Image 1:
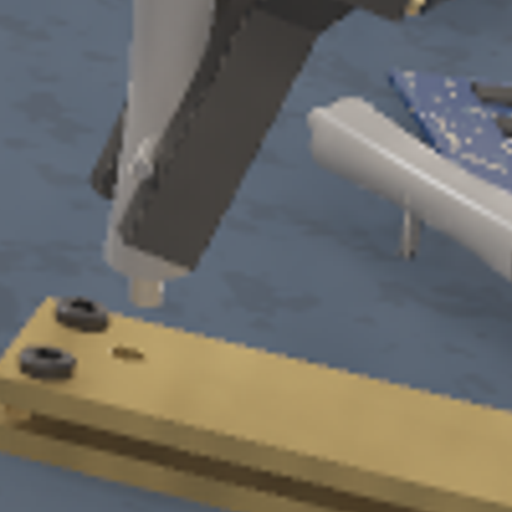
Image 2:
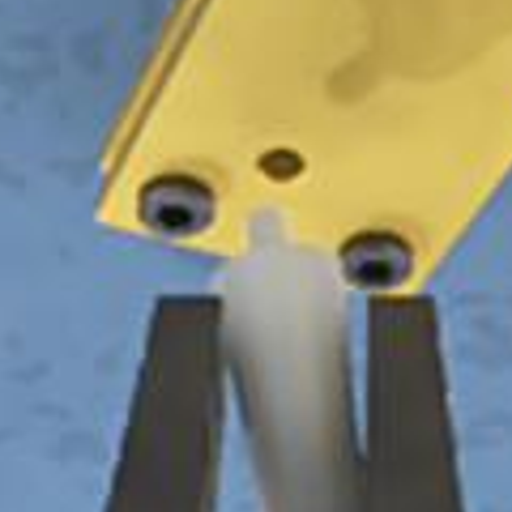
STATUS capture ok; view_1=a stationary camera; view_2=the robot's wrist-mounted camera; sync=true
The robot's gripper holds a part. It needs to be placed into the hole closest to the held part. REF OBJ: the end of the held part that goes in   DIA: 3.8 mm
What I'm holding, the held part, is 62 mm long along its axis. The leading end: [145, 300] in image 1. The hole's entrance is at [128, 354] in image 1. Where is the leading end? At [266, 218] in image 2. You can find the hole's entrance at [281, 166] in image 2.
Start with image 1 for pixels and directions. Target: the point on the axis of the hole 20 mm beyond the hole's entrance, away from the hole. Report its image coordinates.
[158, 197]
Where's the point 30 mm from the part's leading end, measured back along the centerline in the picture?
[166, 77]
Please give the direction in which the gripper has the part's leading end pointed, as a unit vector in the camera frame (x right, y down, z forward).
[-0.06, 0.89, 0.45]
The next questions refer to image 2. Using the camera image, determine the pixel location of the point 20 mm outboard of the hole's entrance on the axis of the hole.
[277, 359]
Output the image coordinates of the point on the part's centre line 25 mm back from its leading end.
[311, 492]
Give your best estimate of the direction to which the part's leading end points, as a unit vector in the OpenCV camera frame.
[-0.15, -0.88, 0.46]
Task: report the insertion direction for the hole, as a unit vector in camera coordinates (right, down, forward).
[0.01, -0.82, 0.57]
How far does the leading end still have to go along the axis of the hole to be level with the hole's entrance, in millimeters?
7 mm
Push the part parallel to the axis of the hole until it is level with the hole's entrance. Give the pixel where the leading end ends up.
[268, 157]
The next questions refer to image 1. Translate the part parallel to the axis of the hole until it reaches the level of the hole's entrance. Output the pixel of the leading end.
[135, 351]
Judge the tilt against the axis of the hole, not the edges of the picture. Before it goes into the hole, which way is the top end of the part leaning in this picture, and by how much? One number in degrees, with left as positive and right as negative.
5°
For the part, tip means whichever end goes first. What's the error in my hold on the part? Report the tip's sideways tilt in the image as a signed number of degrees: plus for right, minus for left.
5°
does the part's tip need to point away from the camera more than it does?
no
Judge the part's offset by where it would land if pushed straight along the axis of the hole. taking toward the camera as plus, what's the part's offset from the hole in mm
-1 mm
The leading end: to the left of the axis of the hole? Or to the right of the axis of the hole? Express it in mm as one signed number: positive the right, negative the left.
+1
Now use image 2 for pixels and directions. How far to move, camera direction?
1 mm away from the camera.
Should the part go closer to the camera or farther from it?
Farther
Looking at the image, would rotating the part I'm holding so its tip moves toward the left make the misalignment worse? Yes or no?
Yes
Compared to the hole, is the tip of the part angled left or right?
Left.
